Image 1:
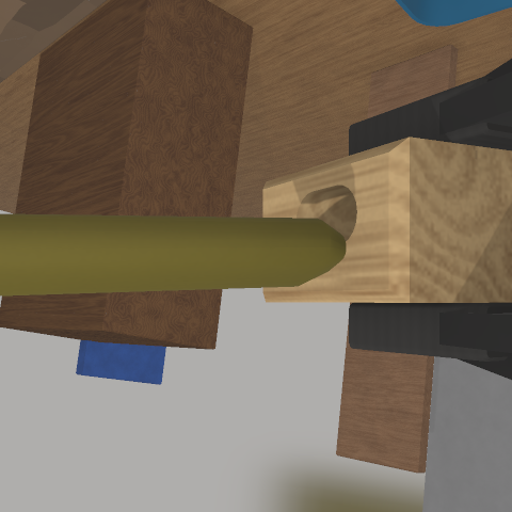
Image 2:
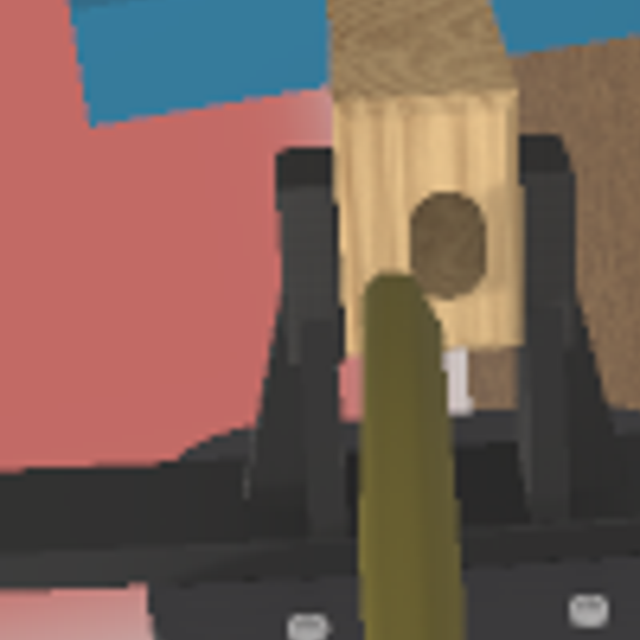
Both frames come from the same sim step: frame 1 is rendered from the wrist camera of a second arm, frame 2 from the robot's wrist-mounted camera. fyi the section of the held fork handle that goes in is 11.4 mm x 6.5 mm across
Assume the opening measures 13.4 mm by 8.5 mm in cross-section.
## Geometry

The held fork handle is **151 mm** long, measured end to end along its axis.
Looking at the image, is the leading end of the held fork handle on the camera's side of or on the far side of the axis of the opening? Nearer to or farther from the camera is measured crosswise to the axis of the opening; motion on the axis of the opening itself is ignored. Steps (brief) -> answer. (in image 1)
Image 1: leading end at (330, 253), opening at (324, 218)
Image 2: leading end at (402, 300), opening at (447, 246)
Let g be the gap along the axis, d the offset away from image 1's camera, and s the offset downward in image 1
s ≈ 4.7 mm
In image 1 it looks -1.2 mm out along the axis: 0.79 g + 0.62 d - 0.02 s = -1.2
In image 2 it looks 5.1 mm out along the axis: 0.43 g - 0.88 d - 0.23 s = 5.1
Solving: g = 3.0 mm, d = -5.6 mm
=> Camera's side
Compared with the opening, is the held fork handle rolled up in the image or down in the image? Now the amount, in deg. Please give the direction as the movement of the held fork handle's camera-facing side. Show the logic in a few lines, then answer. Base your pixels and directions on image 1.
Across its leading end, its midline runs from (326, 240) to (334, 266)
Matched to the opening, that would run from (330, 238) to (330, 267)
So it's rolled about 25° up in the image
=> 25° up
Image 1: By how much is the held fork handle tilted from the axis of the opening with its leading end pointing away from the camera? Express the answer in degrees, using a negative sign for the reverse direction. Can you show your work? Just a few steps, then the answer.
If it were straight, the held fork handle would be seen about 51° from end-on
It's seen about 53° from end-on
Its back end leans 53 - 51 = 2° away from the camera, so its leading end points towards the camera
=> -2
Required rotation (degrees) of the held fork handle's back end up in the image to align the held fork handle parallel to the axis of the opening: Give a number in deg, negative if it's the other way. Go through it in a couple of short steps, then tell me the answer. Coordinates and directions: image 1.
Leading end at (330, 253)
30 mm back along its center line: (114, 255)
If it were straight, that would be at (117, 245)
The difference has a component of 10.7 px down in the image
At about 8.74 px/mm, that's 10.7 / 8.74 = 1.2 mm
Its back end leans asin(1.2 / 30) = 2° that way, so its leading end points up in the image
=> 2
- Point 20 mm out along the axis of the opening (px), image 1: (198, 210)
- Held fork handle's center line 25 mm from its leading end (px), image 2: (406, 405)
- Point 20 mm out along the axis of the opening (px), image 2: (462, 328)
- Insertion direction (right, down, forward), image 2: [-0.05, -0.39, 0.92]
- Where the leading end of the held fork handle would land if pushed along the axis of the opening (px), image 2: (401, 289)
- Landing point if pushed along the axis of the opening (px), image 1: (348, 253)
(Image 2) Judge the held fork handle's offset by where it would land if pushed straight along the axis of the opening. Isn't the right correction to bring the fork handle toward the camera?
Yes
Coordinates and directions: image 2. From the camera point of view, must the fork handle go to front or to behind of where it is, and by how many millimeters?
To front, 4.4 mm
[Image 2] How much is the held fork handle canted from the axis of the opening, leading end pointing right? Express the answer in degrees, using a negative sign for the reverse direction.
2
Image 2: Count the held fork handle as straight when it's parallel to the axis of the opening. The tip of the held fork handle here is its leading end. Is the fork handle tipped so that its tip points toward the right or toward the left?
Its tip points toward the right.
